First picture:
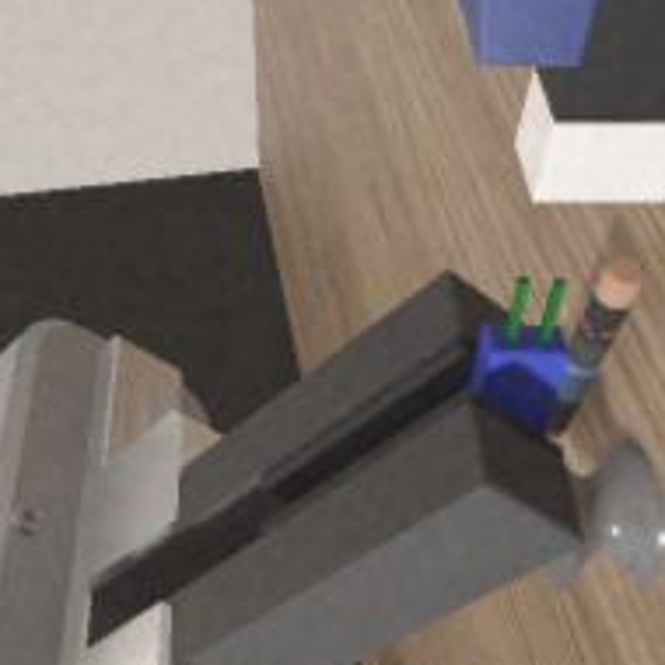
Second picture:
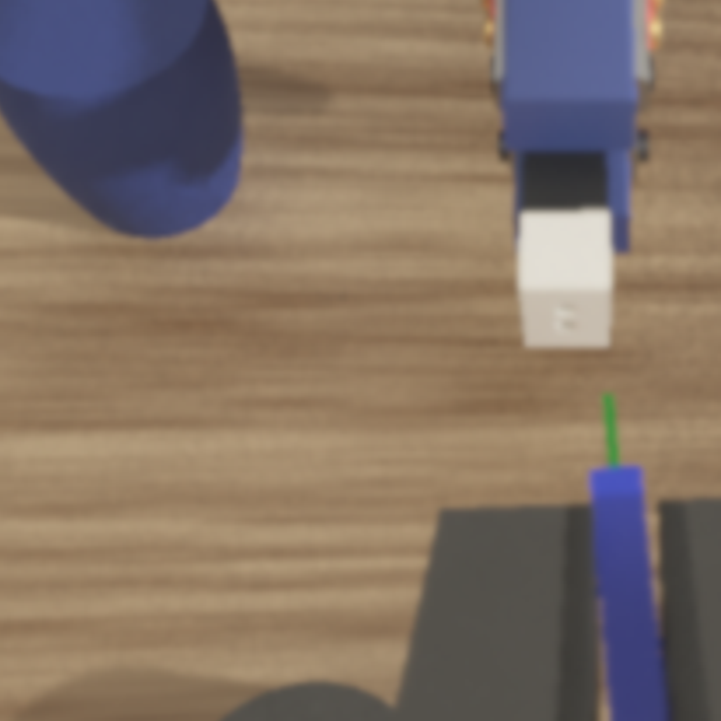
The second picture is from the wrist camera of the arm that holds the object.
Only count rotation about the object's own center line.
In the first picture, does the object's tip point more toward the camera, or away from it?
Toward
